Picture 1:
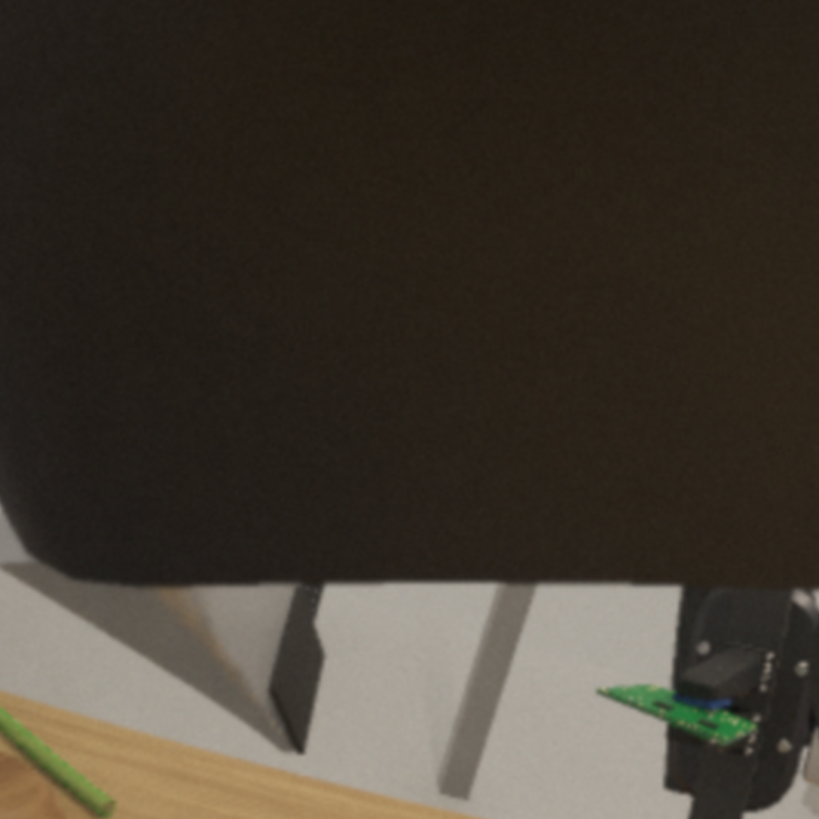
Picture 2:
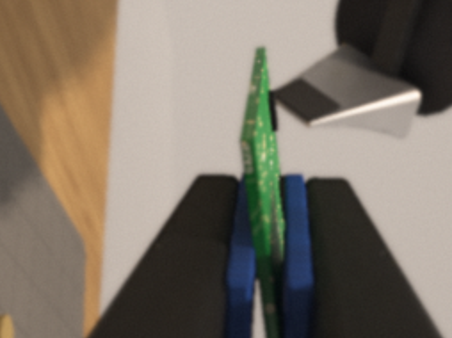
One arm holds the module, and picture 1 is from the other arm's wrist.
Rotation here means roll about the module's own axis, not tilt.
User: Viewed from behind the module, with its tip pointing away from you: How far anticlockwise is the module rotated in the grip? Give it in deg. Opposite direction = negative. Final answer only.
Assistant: 8.5

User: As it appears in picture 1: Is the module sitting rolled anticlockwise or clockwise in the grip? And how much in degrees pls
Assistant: 8.5° clockwise

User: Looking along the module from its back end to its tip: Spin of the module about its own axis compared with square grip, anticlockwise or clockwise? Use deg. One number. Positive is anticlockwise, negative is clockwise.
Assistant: 8.5

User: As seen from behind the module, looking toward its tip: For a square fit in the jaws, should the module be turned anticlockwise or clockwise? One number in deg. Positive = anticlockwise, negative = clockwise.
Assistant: -8.5
